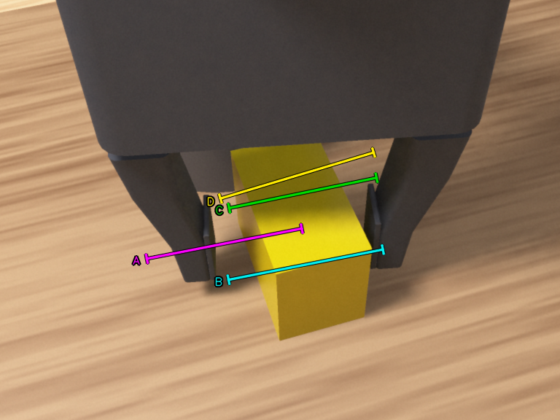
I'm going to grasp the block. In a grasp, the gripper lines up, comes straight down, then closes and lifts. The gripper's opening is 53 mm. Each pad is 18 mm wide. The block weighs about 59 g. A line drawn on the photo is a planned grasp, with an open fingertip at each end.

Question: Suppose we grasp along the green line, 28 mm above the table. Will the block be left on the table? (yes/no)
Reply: no
